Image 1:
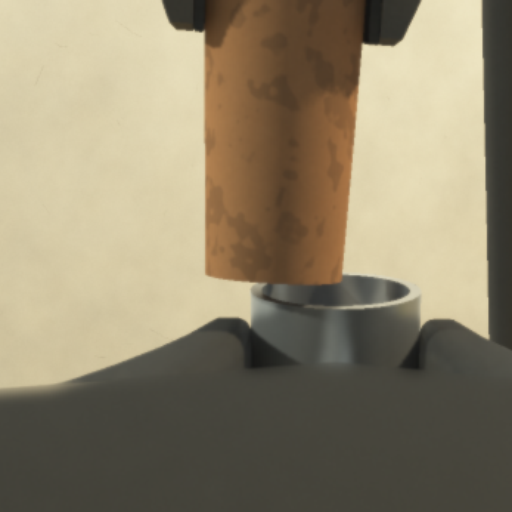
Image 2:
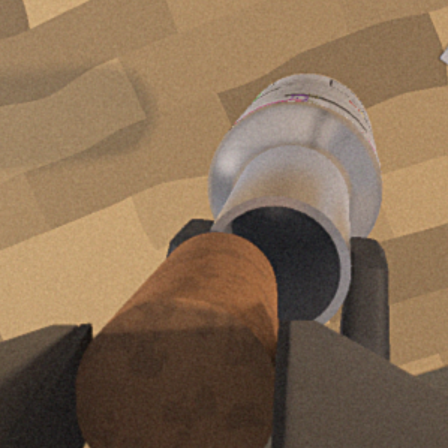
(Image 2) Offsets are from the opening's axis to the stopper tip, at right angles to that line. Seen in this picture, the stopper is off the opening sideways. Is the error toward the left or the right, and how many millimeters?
Toward the left, 8.0 mm

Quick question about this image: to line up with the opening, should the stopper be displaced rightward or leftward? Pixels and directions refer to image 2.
It should be displaced rightward.

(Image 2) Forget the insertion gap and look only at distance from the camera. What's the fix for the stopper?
Move it toward the camera.

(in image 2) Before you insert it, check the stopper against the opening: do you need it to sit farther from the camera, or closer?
Closer

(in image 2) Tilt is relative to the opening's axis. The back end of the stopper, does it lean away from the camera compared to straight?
No

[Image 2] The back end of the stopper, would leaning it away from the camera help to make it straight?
Yes
